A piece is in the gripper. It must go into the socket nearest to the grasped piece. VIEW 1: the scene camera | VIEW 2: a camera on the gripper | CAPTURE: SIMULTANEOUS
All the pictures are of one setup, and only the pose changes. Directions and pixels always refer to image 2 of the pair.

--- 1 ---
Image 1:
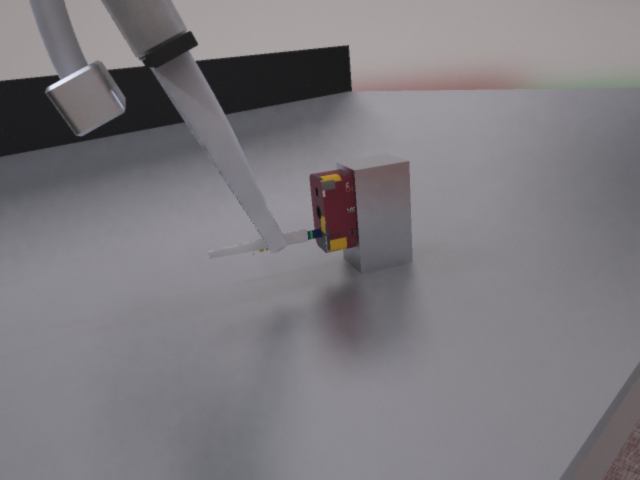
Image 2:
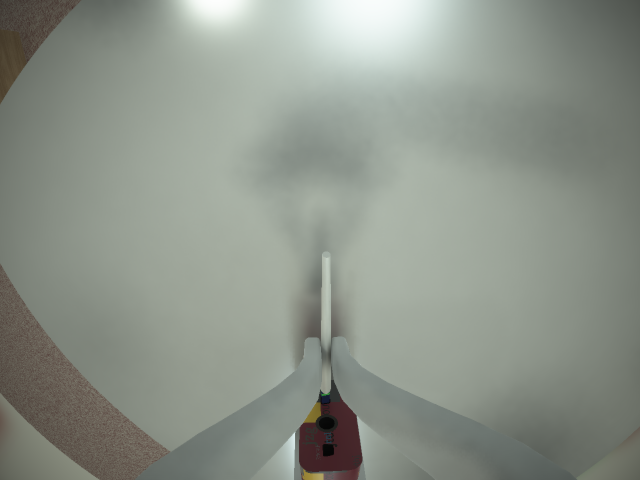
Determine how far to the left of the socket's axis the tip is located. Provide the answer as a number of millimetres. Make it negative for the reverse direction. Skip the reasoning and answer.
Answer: 0.0
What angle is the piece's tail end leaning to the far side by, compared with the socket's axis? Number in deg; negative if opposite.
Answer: 0
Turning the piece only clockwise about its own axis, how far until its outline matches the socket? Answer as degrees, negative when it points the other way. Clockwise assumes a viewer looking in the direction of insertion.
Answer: 0
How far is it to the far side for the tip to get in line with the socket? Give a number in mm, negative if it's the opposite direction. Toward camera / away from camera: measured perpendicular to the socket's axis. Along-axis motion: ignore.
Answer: 0.0
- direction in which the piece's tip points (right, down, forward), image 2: [0.01, 0.93, 0.37]
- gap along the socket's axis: 0.1 mm

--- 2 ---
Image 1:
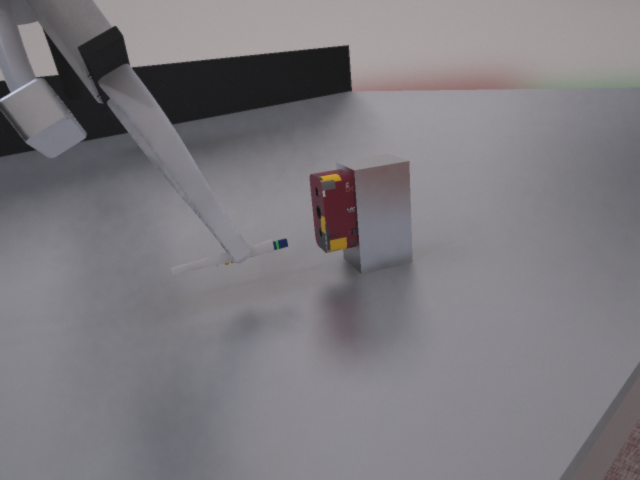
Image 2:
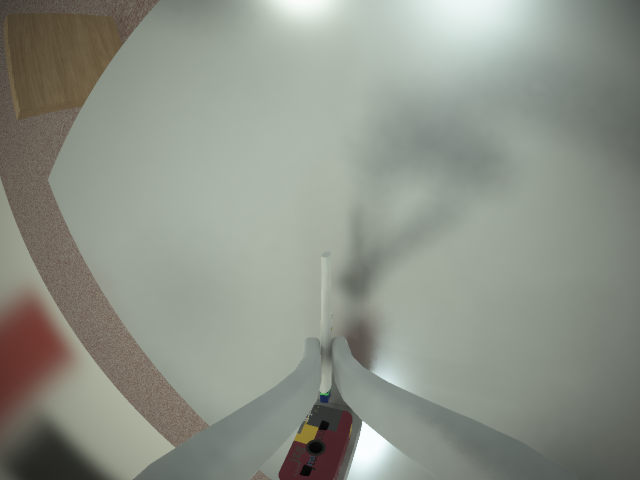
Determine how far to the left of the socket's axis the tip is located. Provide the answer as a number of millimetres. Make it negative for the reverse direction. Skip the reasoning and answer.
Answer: -0.7
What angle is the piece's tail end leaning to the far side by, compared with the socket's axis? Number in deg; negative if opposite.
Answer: 3
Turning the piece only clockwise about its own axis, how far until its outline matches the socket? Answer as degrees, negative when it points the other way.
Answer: 0
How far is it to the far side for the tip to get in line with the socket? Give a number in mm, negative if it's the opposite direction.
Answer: -1.6
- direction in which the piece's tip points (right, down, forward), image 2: [0.01, 0.93, 0.37]
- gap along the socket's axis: 20.8 mm

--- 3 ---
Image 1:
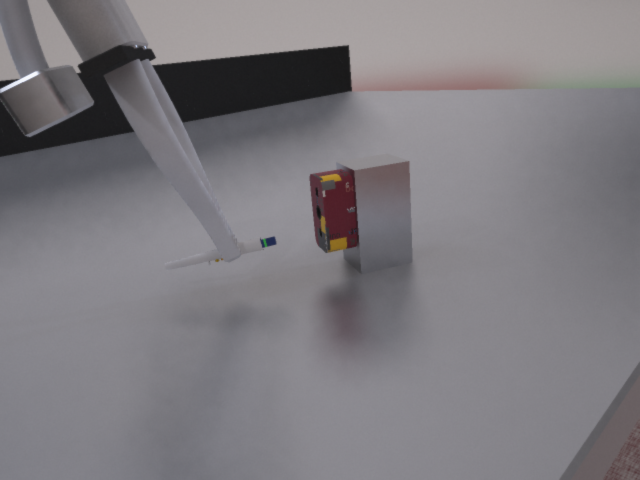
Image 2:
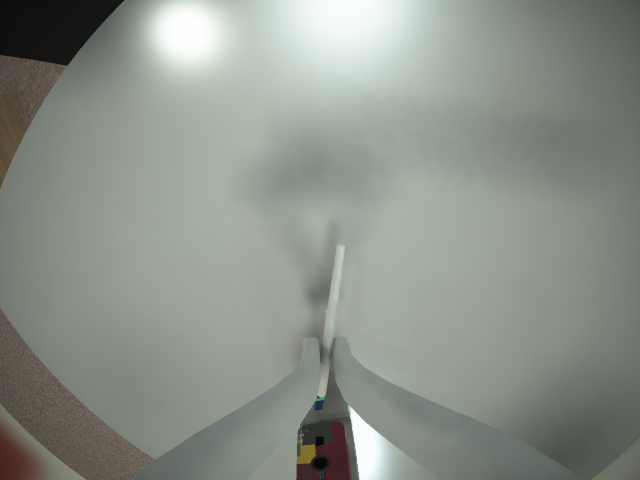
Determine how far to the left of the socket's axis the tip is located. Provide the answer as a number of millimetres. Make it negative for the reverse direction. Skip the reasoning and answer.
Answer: -3.6
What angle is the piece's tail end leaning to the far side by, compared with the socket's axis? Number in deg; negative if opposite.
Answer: 5
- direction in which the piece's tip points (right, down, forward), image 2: [-0.11, 0.98, 0.18]
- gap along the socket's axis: 26.5 mm

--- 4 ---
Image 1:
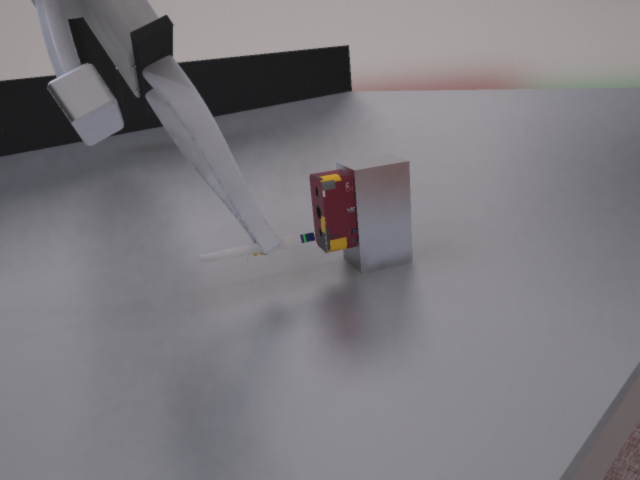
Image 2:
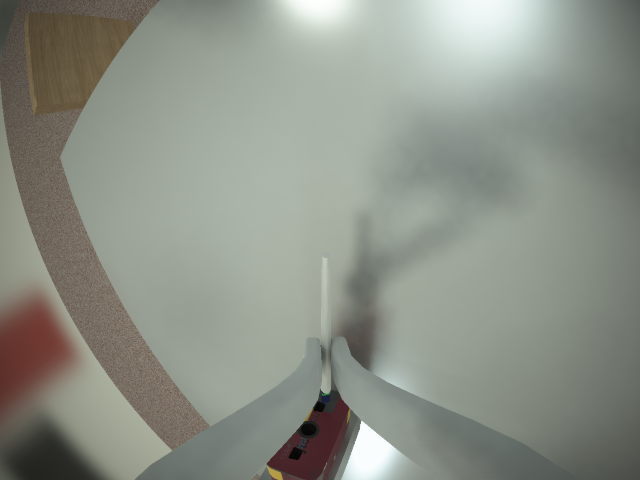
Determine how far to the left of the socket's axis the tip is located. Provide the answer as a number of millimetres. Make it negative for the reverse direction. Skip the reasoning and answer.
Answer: -2.4
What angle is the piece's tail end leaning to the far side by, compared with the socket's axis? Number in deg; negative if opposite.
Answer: 0
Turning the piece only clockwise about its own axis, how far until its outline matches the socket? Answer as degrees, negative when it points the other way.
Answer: 26
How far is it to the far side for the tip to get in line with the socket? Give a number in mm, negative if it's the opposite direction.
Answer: -1.6
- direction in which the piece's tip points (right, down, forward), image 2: [0.01, 0.93, 0.38]
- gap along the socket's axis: 3.9 mm
